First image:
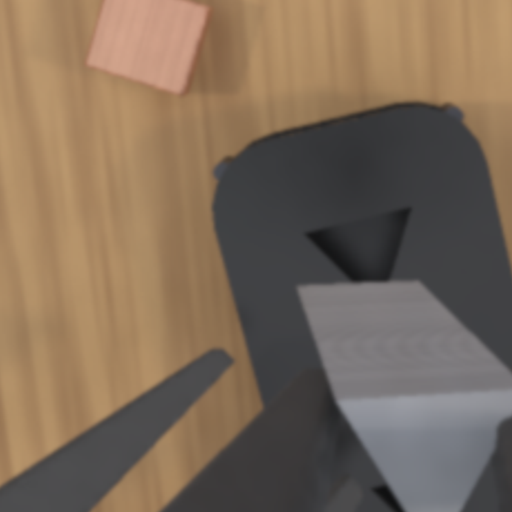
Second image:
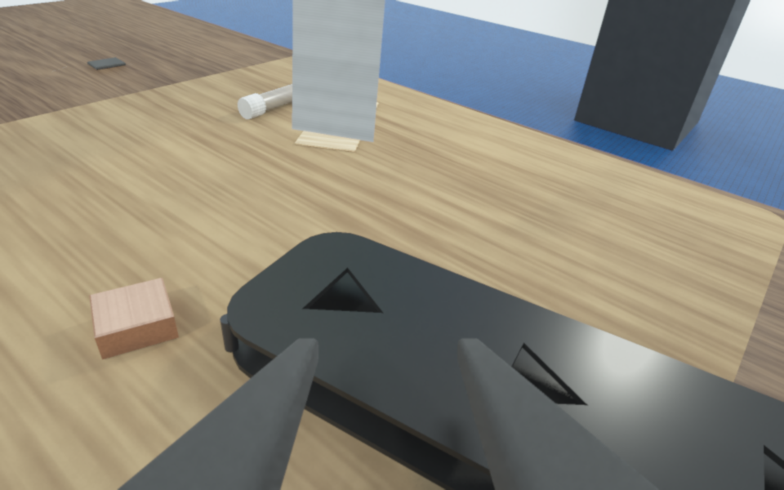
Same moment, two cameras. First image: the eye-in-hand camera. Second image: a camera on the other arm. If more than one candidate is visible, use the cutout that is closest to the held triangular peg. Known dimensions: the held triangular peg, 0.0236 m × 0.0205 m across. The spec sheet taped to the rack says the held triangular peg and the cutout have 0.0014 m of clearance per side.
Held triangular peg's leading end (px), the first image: (358, 318)
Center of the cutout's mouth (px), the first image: (365, 250)
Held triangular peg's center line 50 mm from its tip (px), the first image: (400, 391)
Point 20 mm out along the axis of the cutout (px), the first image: (367, 269)
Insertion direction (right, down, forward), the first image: [-0.06, -0.15, 0.99]
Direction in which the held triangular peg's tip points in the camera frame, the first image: [-0.17, -0.08, 0.98]
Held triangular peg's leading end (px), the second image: (339, 129)
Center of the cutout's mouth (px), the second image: (344, 295)
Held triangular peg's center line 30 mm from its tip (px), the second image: (345, 16)
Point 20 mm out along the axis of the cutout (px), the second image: (345, 250)
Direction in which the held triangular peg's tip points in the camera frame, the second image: [-0.09, 0.88, 0.47]
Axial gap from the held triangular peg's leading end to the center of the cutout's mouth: 64 mm
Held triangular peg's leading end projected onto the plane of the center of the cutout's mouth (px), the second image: (337, 297)
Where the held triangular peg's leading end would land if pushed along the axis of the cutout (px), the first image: (355, 247)
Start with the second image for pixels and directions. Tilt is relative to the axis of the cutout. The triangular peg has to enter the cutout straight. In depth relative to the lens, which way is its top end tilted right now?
Away from the lens
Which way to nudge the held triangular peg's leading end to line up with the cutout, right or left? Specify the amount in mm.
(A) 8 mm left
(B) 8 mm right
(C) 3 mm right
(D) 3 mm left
C
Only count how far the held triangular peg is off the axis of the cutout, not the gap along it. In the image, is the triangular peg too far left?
Yes
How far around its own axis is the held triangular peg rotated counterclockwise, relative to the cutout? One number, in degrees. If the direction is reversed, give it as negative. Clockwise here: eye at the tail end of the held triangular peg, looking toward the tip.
-13.3
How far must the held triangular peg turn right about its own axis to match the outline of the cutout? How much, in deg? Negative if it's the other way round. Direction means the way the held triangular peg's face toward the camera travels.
13.3
